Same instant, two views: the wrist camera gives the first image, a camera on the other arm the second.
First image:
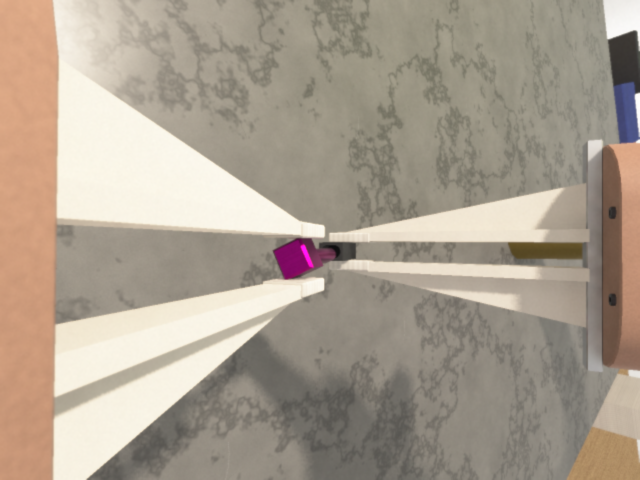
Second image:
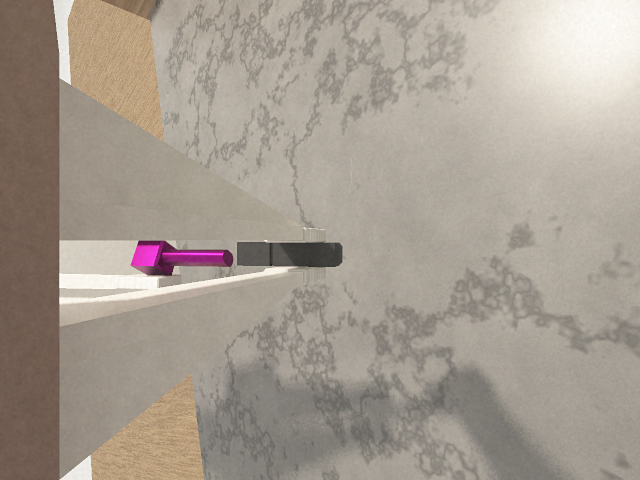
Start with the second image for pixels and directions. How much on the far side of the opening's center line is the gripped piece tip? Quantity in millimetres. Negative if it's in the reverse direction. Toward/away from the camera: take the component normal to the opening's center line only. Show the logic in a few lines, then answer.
The second image: tip at (228, 258), opening at (242, 253)
The first image: tip at (326, 255), opening at (330, 251)
Let g be the gap along the axis, d the offset away from the second image's camera, and s the offset downward in the second image
s ≈ 2.0 mm
In the second image it looks 5.8 mm out along the axis: 0.93 g - 0.37 d = 5.8
In the first image it looks 2.0 mm out along the axis: 0.22 g + 0.97 d + 0.01 s = 2.0
Solving: g = 6.5 mm, d = 0.6 mm
Answer: 0.6
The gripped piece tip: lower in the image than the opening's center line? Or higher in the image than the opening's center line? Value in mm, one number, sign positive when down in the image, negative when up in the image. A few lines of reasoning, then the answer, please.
Tip at (228, 258), opening at (242, 253)
Gap along the axis ≈ 6.5 mm
Pushed straight in, it lands at (242, 258)
Its miss has a component of 4.8 px down in the image
Scale that way ≈ 2.4 px/mm
Offset = 4.8 / 2.4 = 2.0 mm
Answer: 2.0
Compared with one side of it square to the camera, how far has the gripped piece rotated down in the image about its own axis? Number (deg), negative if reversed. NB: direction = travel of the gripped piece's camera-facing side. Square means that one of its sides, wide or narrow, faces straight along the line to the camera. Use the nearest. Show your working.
Across its tip, its midline runs from (226, 265) to (229, 251)
Square to the camera, that would run from (228, 265) to (228, 250)
So it's rolled about 22° up in the image
Answer: -22
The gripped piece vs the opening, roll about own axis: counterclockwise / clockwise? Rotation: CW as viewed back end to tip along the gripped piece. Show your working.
Across its tip, its midline runs from (226, 265) to (229, 251)
Matched to the opening, that would run from (228, 265) to (228, 250)
So it's rolled about 24° counterclockwise
Answer: counterclockwise
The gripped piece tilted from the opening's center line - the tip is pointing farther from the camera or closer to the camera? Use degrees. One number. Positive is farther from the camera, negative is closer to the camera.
-5
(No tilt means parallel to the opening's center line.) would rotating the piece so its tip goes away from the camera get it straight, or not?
yes
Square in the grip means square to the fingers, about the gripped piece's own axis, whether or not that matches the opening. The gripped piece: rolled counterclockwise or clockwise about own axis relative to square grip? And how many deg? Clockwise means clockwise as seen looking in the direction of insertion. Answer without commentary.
counterclockwise, 25°
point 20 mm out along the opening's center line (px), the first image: (320, 252)
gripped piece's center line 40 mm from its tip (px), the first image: (294, 258)
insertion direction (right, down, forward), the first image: [0.25, 0.02, 0.97]
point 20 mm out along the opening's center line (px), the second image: (197, 253)
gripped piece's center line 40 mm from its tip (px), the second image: (147, 257)
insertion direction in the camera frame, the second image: [0.98, 0.00, -0.18]
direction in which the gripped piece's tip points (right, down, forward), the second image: [0.97, -0.01, -0.26]
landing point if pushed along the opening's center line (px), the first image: (329, 255)
